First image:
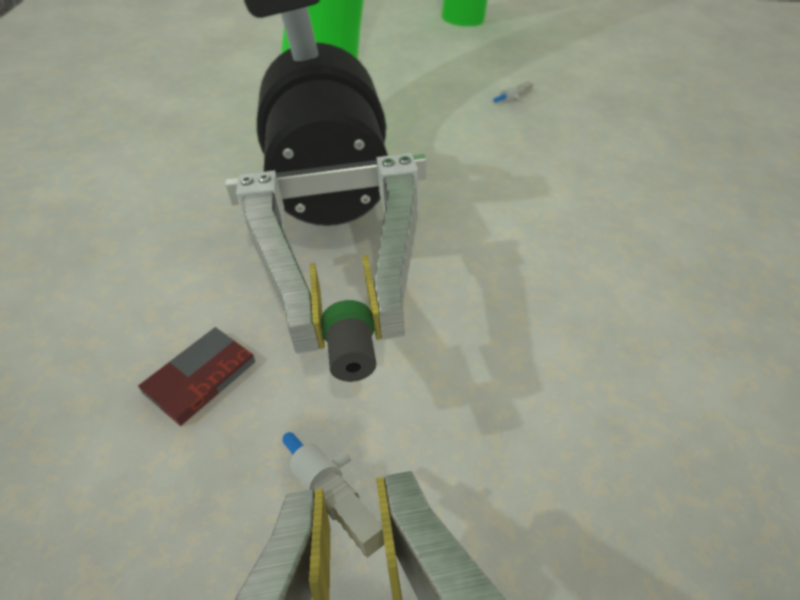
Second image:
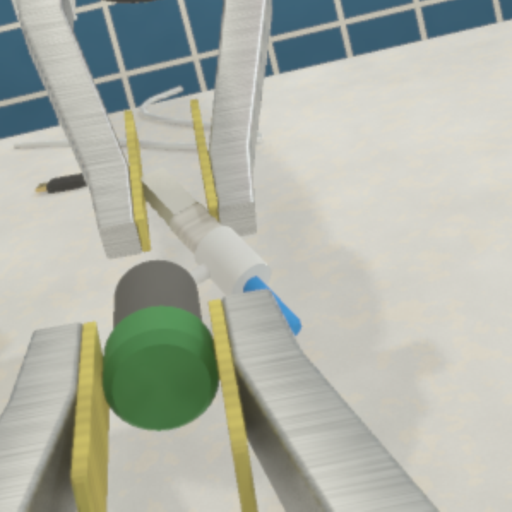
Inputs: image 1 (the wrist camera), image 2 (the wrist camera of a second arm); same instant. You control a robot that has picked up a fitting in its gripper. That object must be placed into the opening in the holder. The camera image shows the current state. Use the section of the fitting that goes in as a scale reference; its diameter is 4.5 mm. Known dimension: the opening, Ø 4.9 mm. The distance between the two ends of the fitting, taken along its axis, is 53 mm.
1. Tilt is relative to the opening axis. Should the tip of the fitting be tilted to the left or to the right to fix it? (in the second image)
The tip should be tilted to the left.
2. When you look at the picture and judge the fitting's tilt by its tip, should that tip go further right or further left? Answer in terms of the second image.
The tip should go further left.
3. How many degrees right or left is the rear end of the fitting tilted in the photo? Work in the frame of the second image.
27.2° left.
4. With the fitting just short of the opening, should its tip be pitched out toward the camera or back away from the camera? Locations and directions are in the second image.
Out toward the camera
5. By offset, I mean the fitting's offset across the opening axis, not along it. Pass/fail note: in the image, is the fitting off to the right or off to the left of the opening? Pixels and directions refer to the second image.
Off to the right
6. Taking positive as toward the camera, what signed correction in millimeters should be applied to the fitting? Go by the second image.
+20 mm
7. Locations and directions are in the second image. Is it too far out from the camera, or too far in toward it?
Too far out from the camera, 20 mm.
